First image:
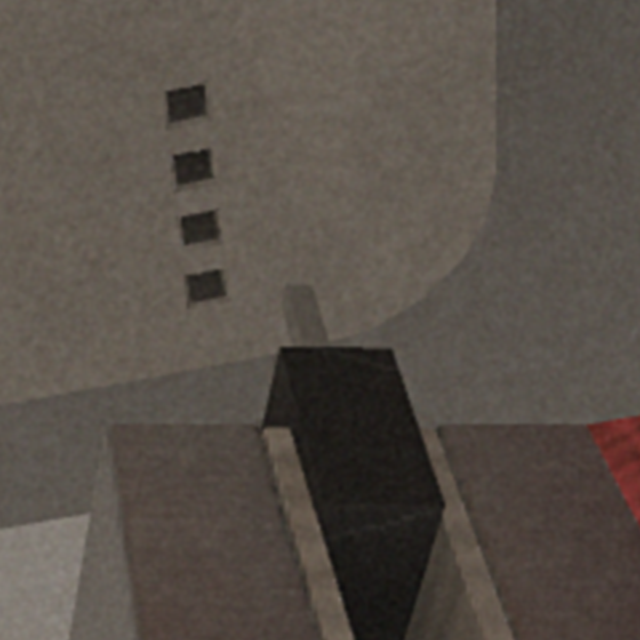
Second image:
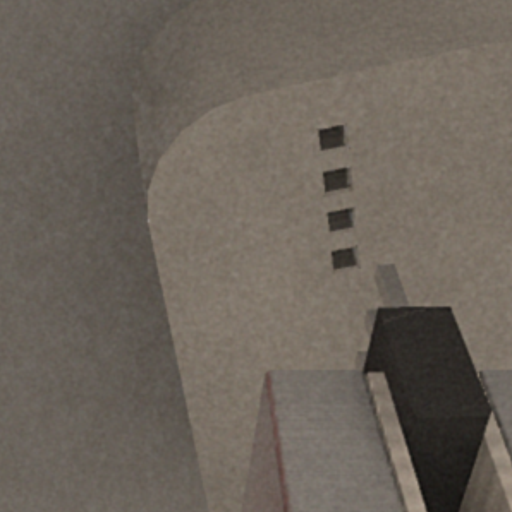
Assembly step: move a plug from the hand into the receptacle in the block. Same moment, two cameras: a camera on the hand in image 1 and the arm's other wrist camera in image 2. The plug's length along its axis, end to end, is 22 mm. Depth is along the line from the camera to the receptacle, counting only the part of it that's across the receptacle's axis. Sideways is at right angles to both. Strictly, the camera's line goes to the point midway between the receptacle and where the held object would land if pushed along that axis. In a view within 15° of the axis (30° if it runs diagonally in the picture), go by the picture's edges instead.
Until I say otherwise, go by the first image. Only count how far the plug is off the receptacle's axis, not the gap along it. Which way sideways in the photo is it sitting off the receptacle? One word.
right
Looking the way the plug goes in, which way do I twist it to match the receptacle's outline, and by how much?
Counterclockwise, 14.0°
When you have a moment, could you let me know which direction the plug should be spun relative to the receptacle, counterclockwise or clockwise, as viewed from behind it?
Counterclockwise
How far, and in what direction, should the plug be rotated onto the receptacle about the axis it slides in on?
14.0 degrees counterclockwise
